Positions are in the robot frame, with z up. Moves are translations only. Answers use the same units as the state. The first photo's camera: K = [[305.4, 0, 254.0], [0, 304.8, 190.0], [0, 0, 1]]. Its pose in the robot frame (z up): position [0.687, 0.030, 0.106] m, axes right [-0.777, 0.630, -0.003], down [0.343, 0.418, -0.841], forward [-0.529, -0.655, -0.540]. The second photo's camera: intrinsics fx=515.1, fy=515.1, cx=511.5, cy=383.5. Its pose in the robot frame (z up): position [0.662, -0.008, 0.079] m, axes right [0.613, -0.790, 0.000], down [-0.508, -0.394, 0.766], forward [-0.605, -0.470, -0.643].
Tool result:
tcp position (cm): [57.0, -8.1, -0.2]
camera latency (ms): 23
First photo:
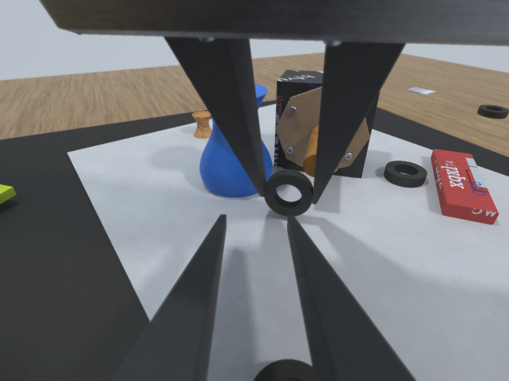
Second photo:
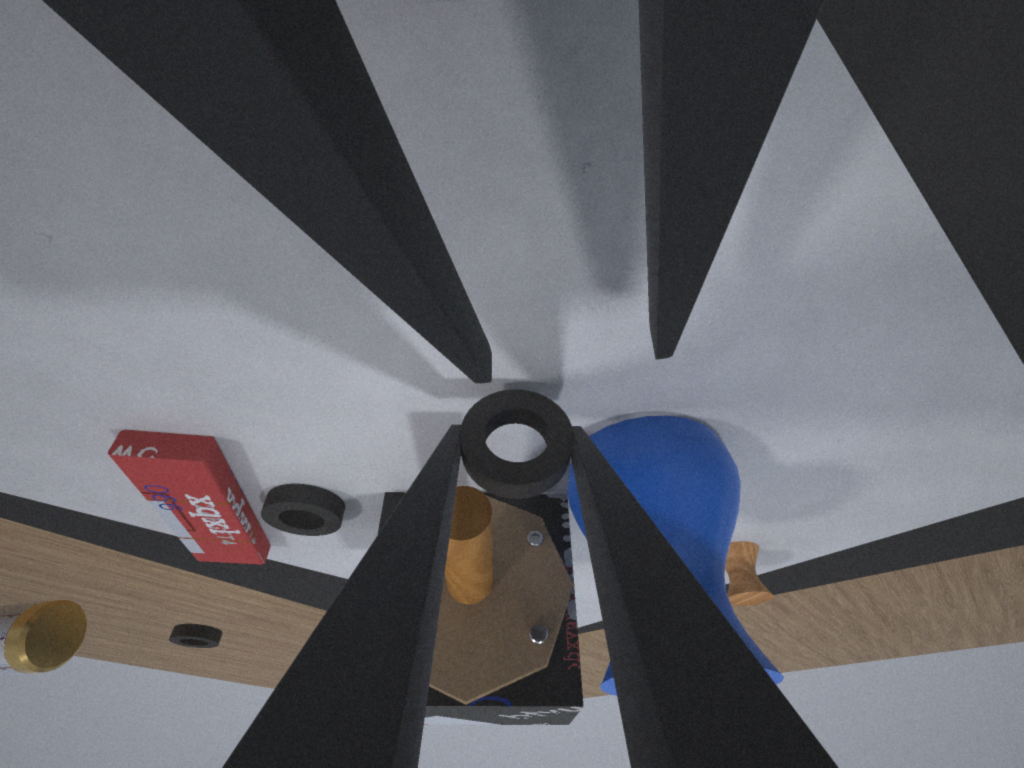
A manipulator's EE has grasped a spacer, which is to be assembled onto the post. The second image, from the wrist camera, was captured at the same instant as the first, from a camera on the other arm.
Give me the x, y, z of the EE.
[57.0, -8.1, -0.2]

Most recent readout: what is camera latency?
23 ms

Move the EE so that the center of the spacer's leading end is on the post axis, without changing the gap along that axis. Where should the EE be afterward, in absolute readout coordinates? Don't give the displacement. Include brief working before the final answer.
Now at [57.0, -8.1, -0.2]
Move by [-0.8, 1.1, 1.5]
x: 57.0 - 0.8 = 56.2
y: -8.1 + 1.1 = -7.0
z: -0.2 + 1.5 = 1.3
So: [56.2, -7.0, 1.3]
